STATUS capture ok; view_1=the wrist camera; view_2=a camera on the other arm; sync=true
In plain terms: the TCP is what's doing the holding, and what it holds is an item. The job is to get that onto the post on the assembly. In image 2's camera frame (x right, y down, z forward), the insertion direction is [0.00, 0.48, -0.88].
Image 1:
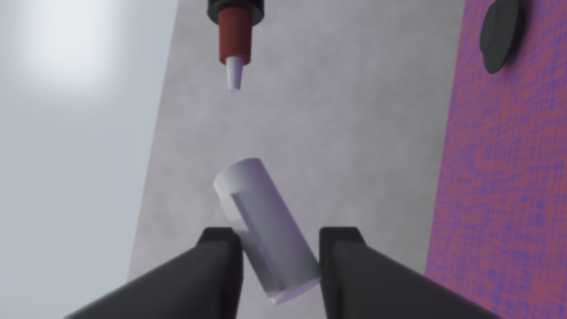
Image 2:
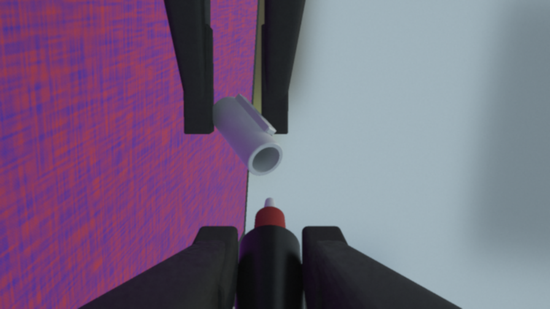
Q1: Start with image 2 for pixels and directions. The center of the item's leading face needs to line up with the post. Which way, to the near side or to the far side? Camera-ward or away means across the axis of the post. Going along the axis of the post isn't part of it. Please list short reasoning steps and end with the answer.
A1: Image 2: leading end at (266, 159), post at (269, 201)
Image 1: leading end at (237, 172), post at (234, 90)
Let g be the gap along the axis, d the offset away from image 2's camera, and s the offset to the right in image 2
s ≈ -1.3 mm
In image 2 it looks 14.2 mm out along the axis: 0.56 g - 0.83 d - 0.01 s = 14.2
In image 1 it looks 20.8 mm out along the axis: 0.93 g + 0.37 d + 0.04 s = 20.8
Solving: g = 23.0 mm, d = -1.5 mm
Answer: far side

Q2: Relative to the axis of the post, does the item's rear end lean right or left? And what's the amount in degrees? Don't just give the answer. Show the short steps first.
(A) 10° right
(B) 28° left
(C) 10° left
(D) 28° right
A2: Leading end at (266, 159)
30 mm back along its center line: (230, 116)
If it were straight, that would be at (266, 122)
The difference has a component of 35.7 px left
At about 2.57 px/mm, that's 35.7 / 2.57 = 13.9 mm
Its rear end leans asin(13.9 / 30) = 28° that way, so its leading end points right
Answer: B

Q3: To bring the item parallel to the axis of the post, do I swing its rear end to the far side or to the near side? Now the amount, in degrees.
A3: far side, 9°
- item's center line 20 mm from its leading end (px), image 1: (273, 239)
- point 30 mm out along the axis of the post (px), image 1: (232, 200)
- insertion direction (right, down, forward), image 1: [0.00, -0.97, 0.24]
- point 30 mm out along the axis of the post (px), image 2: (269, 154)
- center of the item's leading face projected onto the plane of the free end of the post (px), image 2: (265, 196)
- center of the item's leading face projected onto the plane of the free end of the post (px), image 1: (238, 88)

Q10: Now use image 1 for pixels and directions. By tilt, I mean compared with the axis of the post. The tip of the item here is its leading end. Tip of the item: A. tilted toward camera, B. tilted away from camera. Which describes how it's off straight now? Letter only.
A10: B
